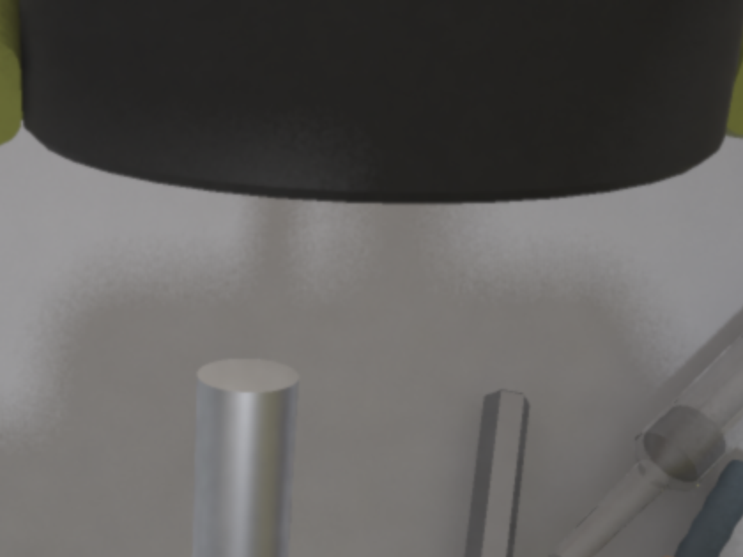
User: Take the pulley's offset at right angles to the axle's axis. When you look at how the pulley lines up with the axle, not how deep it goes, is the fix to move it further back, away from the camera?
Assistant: No
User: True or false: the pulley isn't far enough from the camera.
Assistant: False
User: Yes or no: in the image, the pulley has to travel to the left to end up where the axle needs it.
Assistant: Yes
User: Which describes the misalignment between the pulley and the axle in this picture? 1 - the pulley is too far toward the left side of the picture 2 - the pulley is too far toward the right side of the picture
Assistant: 2
